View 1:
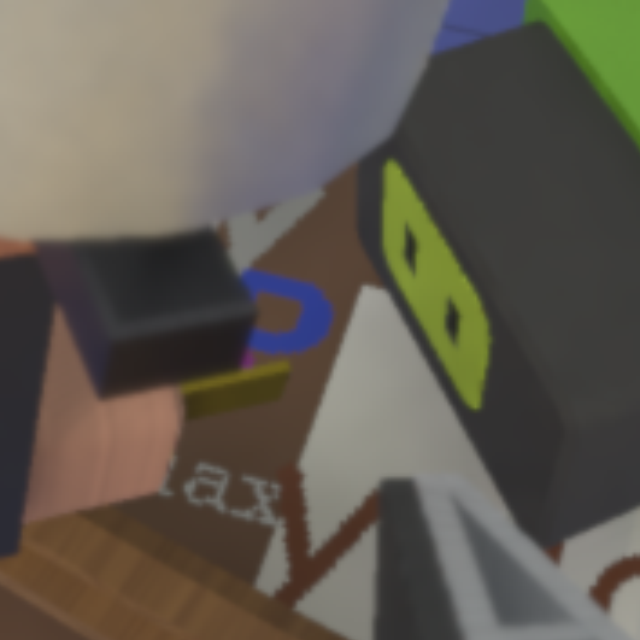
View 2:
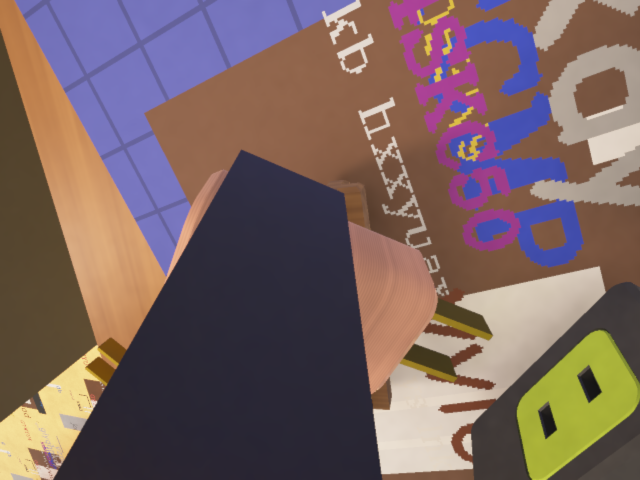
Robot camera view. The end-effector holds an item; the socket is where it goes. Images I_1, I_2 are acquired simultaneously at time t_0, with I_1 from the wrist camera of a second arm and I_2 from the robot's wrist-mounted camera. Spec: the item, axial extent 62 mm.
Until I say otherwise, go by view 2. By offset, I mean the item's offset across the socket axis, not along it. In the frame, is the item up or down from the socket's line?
It's down from the line in the frame.
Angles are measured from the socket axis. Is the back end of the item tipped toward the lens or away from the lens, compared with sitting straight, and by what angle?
Toward the lens, 14°
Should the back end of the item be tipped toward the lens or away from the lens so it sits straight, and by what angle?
Away from the lens, 14°
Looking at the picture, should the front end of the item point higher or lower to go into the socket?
lower
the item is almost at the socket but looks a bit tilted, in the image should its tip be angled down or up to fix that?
its tip should be angled down.
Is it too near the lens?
Yes
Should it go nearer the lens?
No
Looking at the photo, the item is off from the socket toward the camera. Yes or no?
Yes
